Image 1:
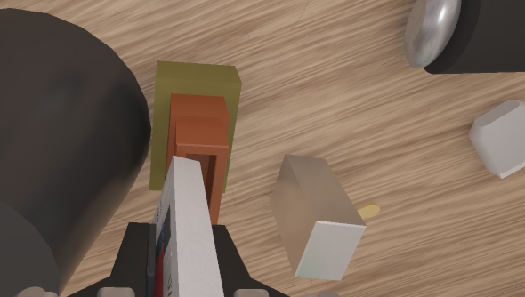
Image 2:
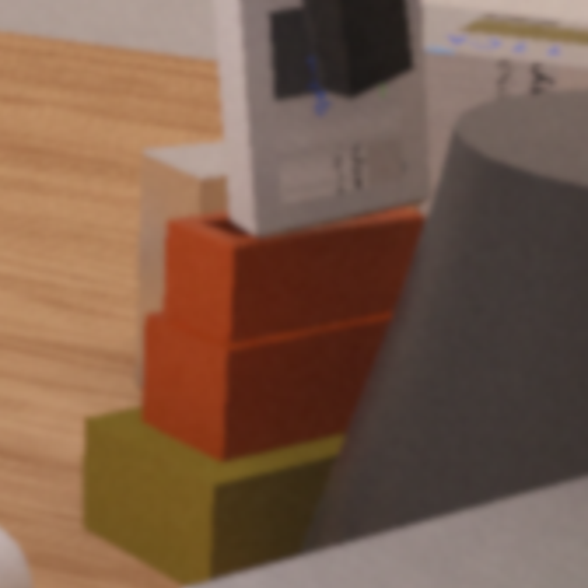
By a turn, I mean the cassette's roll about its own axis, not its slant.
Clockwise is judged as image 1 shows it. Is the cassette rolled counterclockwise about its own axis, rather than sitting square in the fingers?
No
